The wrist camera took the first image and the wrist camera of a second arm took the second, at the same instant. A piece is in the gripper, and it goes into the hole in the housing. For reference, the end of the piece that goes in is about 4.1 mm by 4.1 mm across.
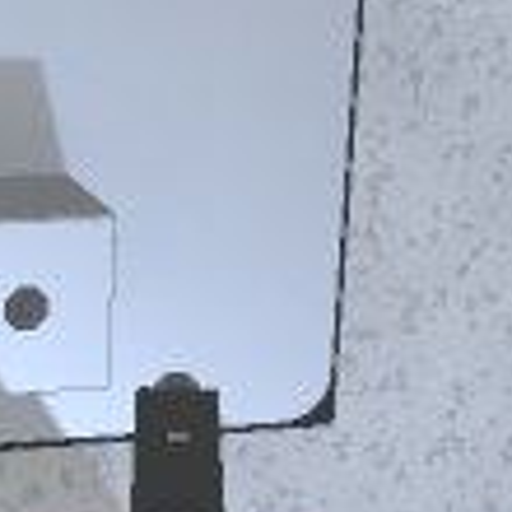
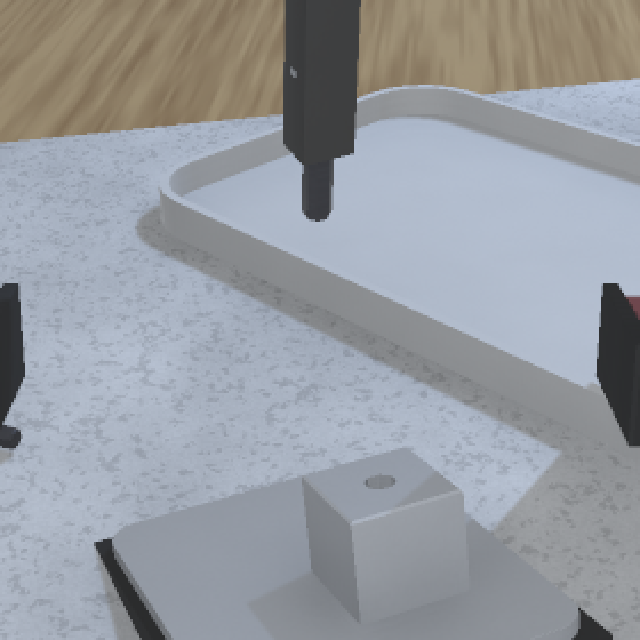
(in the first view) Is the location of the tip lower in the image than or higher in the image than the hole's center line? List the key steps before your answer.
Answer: Tip at (176, 392), hole at (26, 308)
Gap along the axis ≈ 44.1 mm
Pushed straight in, it lands at (31, 251)
Its miss has a component of 56.2 px toward the top of the picture
Scale that way ≈ 9.49 px/mm
Offset = 56.2 / 9.49 = 5.9 mm
Final answer: Higher

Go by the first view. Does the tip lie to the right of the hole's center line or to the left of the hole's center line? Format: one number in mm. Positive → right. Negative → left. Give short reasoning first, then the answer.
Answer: Tip at (176, 392), hole at (26, 308)
Gap along the axis ≈ 44.1 mm
Pushed straight in, it lands at (31, 251)
Its miss has a component of 6.2 px right
Scale that way ≈ 9.58 px/mm
Offset = 6.2 / 9.58 = 0.6 mm
Final answer: 0.6

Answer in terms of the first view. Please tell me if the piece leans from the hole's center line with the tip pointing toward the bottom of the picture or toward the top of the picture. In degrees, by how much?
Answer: 2 deg down

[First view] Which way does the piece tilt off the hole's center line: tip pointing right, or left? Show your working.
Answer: Tip at (176, 392)
20 mm back along its center line: (176, 470)
If it were straight, that would be at (261, 474)
The difference has a component of 80.1 px left
At about 12.07 px/mm, that's 80.1 / 12.07 = 6.6 mm
Its rear end leans asin(6.6 / 20) = 19° that way, so its tip points right
Final answer: Right
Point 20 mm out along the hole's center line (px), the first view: (85, 370)
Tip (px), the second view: (316, 214)
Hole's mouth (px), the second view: (380, 481)
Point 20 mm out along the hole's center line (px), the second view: (369, 361)
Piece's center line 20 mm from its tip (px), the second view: (320, 92)
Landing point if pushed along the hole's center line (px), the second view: (344, 491)
